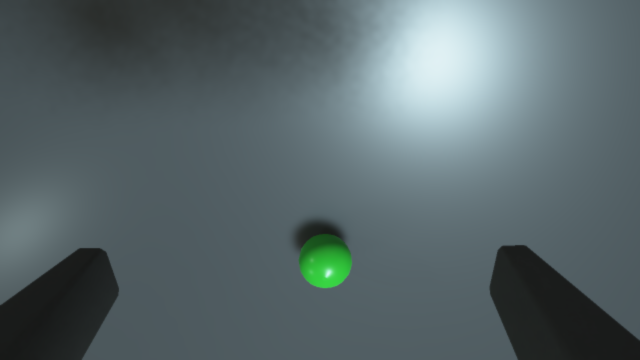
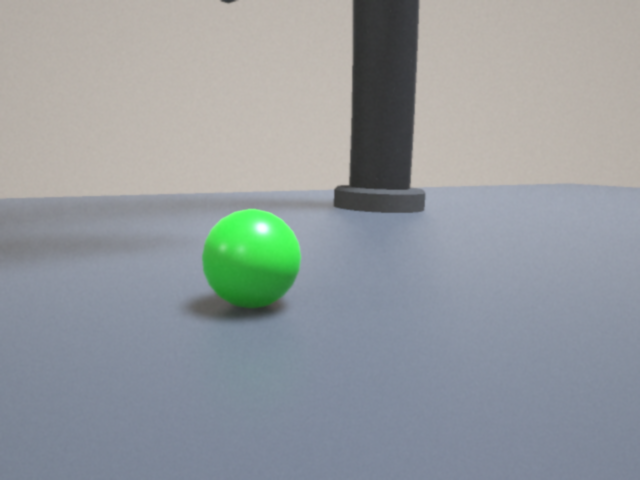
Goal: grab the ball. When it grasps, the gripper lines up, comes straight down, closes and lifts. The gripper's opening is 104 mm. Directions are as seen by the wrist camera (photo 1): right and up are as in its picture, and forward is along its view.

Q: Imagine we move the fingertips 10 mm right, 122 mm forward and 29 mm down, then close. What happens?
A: It slips out of the fingers as they lift.

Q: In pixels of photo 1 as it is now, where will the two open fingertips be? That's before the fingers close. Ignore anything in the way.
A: (235, 276) and (420, 275)

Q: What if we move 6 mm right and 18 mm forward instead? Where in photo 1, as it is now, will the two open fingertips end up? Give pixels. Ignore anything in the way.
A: (158, 258) and (488, 256)
